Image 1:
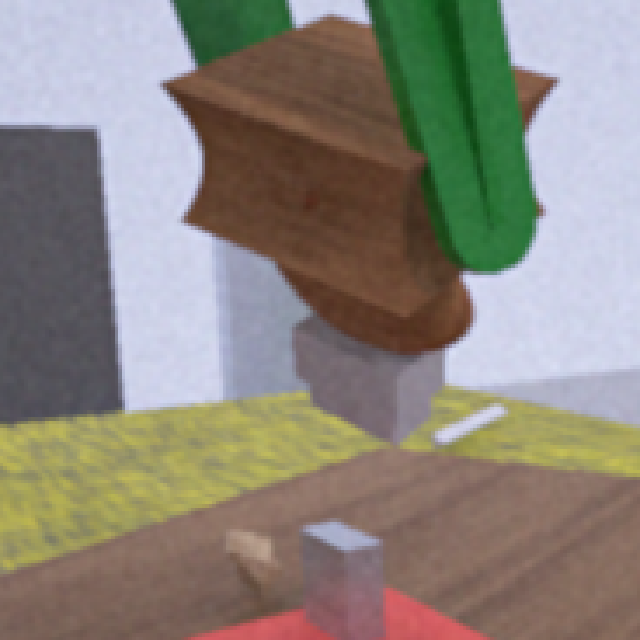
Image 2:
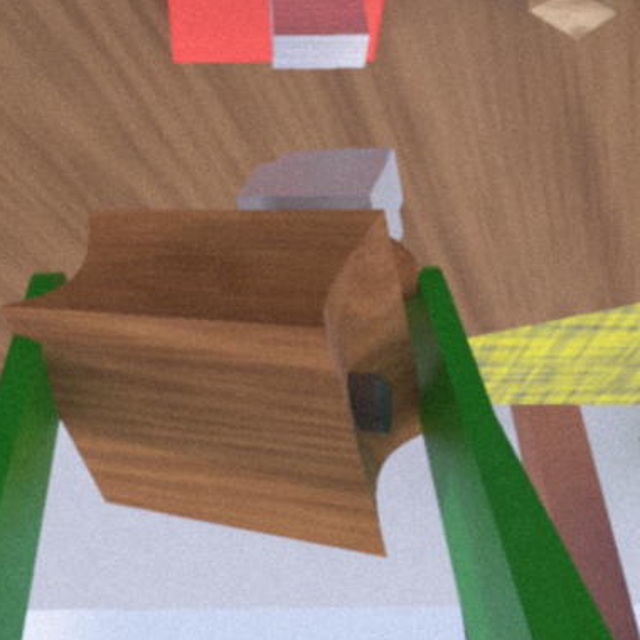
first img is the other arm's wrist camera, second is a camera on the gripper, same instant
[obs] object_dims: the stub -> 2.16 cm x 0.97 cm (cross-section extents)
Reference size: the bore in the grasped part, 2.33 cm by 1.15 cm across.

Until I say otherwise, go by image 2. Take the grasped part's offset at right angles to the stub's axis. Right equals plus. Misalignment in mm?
2.0 mm
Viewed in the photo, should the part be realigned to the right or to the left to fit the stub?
Left
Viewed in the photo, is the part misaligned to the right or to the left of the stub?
Right
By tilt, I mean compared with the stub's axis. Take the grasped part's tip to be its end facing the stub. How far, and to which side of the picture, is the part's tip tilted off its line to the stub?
21° to the right
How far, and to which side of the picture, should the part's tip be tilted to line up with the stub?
21° to the left
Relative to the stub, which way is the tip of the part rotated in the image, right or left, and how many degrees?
Right, 21 degrees
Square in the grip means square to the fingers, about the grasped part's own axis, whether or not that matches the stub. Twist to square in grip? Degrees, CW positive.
+16°
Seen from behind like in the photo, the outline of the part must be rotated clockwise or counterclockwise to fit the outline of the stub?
clockwise
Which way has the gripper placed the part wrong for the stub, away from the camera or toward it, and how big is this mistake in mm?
Away from the camera, 12.6 mm.
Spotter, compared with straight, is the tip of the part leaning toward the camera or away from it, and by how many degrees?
Away from the camera, 19°
